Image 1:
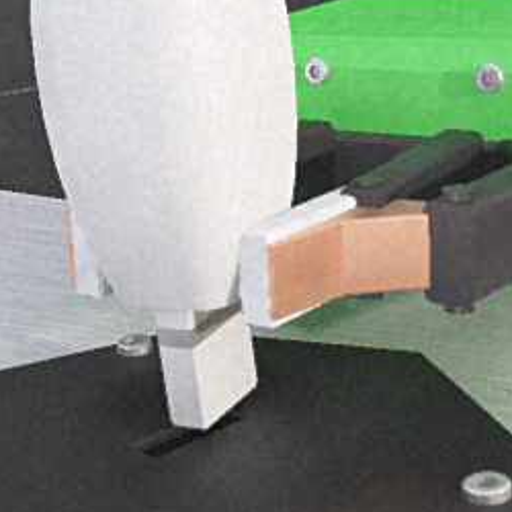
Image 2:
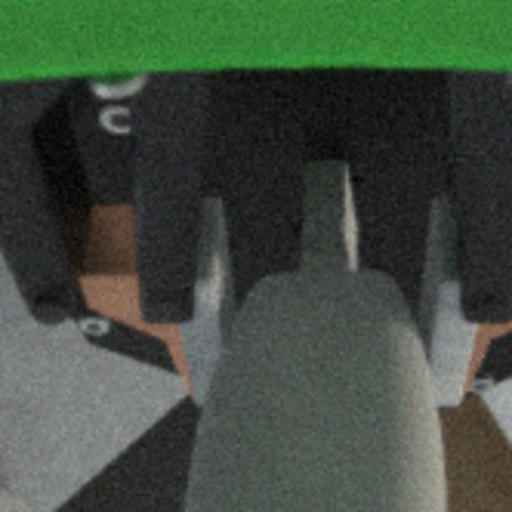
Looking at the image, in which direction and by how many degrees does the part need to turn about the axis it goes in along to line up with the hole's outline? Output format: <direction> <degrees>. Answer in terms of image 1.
clockwise 23
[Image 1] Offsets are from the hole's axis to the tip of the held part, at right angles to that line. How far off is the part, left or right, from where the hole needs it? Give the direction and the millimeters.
4.8 mm right
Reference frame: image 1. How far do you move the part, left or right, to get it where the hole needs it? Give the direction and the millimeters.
4.8 mm left
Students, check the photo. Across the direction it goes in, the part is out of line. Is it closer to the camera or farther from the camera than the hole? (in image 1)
Farther
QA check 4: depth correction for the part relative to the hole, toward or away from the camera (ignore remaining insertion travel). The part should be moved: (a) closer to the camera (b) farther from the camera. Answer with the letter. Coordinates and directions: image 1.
a
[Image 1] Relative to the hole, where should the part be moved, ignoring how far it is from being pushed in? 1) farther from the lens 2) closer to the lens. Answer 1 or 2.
2
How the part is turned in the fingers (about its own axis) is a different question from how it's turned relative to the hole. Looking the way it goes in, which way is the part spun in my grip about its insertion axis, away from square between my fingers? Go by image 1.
Counterclockwise
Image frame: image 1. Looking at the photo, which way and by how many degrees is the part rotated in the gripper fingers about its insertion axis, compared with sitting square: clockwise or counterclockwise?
counterclockwise, 7°
